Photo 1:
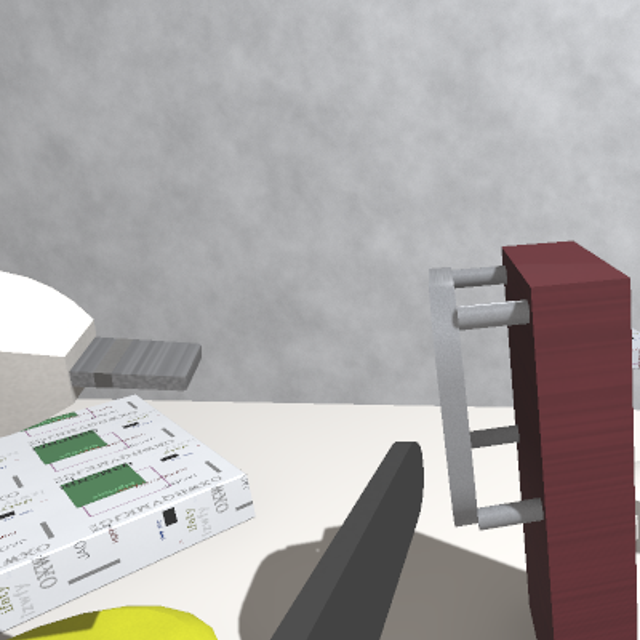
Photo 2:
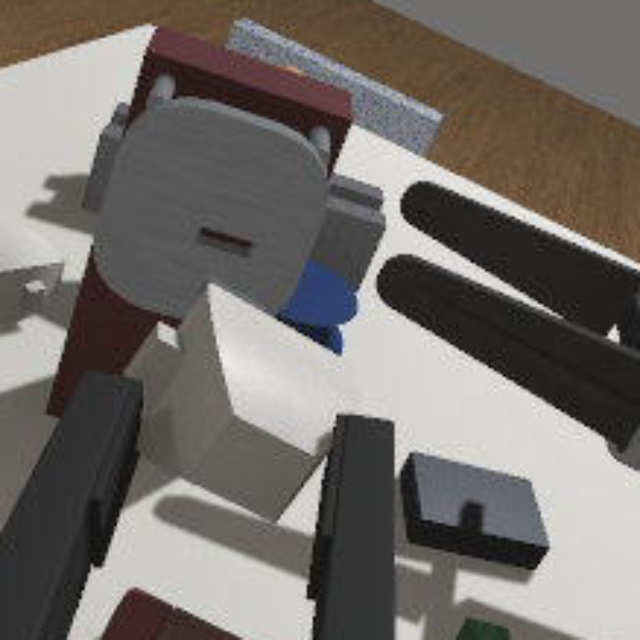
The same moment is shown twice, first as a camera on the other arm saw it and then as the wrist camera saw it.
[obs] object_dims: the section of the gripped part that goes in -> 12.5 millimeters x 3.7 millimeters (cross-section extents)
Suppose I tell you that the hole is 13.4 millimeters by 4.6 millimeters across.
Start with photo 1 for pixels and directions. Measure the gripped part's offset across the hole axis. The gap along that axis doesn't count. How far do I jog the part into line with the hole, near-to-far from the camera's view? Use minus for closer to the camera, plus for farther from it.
+6 mm

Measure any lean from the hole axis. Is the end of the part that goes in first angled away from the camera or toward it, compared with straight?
away

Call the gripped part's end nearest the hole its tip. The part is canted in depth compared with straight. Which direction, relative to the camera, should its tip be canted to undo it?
Toward the camera

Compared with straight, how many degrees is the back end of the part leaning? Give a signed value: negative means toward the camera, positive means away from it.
-8°

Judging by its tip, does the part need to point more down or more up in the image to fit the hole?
up

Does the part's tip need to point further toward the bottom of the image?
No

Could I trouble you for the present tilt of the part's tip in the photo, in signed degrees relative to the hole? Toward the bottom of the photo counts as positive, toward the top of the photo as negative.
+10°

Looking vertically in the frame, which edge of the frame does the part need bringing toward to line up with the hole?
The bottom edge

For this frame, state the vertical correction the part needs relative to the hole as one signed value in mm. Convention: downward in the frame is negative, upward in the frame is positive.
-18 mm

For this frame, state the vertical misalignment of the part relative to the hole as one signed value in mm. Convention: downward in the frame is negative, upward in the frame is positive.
+18 mm
